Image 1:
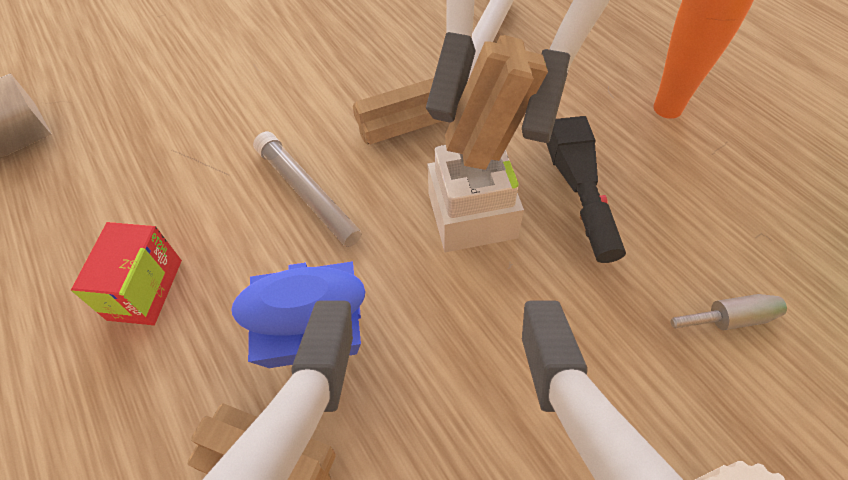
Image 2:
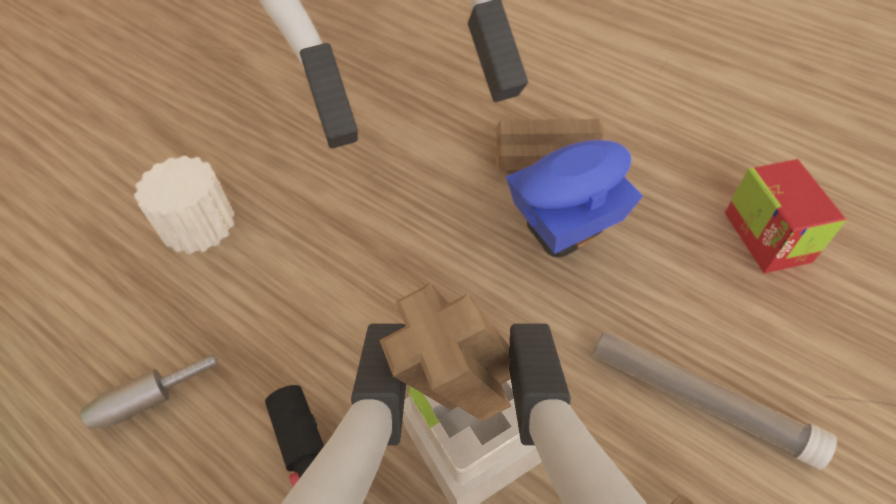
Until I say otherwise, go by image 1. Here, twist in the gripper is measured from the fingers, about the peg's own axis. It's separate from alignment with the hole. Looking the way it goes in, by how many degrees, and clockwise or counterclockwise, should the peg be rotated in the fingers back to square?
It should be rotated 23° clockwise back to square.

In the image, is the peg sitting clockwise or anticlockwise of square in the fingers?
anticlockwise

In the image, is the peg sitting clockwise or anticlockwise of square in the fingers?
anticlockwise

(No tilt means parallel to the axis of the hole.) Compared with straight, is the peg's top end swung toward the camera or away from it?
The top end is swung away from the camera.

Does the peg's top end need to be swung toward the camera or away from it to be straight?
The top end needs to be swung toward the camera.

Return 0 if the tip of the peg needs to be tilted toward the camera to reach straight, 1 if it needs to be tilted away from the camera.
1

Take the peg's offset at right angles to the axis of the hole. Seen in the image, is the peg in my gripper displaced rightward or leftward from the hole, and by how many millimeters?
Leftward, 2.1 mm

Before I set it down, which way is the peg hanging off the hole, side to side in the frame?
Left

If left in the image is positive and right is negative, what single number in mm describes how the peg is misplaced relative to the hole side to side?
+2.1 mm

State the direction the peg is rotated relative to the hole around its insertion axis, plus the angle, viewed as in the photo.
clockwise, 10°

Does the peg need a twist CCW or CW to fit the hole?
It needs a 10° twist CCW.

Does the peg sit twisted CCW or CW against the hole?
It sits twisted 10° CW.

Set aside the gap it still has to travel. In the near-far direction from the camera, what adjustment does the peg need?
Move it farther from the camera.

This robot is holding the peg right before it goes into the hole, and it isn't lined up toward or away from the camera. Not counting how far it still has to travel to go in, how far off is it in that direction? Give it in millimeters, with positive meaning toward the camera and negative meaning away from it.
+1.7 mm

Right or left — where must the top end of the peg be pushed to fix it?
It must be pushed to the left.

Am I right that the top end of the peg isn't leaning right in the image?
No

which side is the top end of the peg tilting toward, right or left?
right
